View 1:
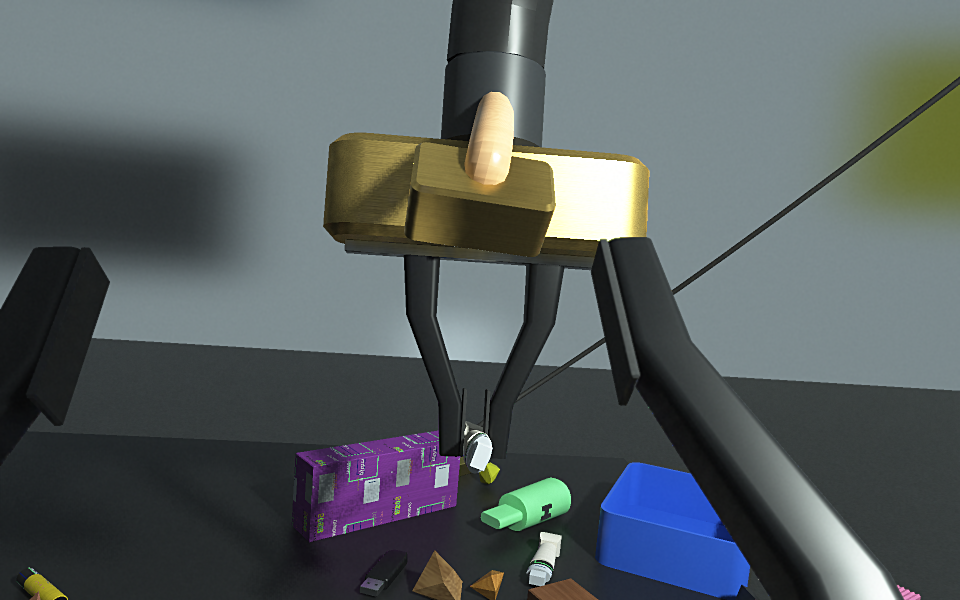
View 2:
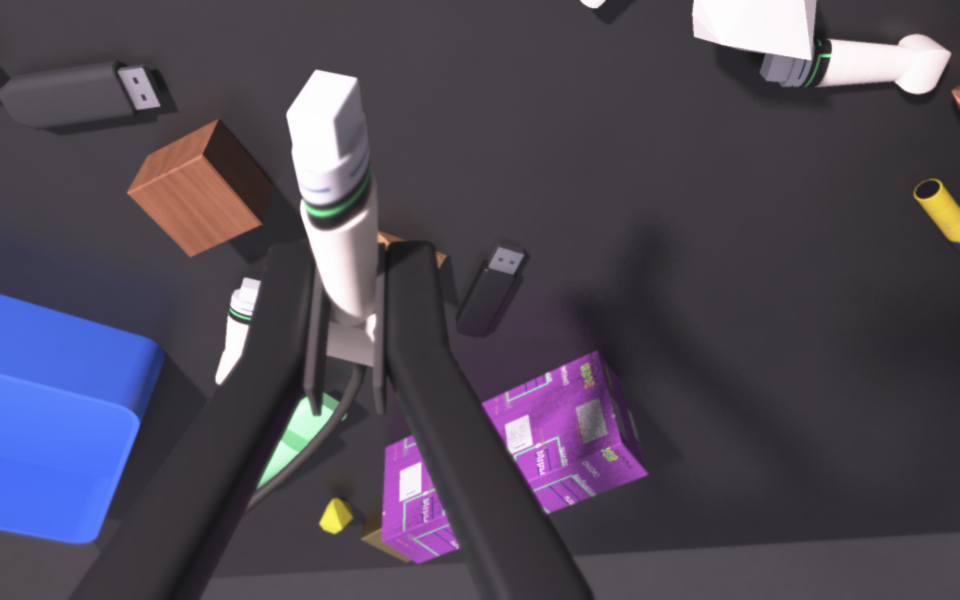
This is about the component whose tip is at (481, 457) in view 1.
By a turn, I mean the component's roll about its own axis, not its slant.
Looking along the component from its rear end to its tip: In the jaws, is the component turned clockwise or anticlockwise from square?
anticlockwise
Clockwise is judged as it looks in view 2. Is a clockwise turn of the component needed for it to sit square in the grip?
no
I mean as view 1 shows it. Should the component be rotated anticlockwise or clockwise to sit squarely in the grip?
anticlockwise
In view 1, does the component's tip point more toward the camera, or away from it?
toward
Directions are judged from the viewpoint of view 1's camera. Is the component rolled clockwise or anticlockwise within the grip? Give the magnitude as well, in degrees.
clockwise, 18.1°
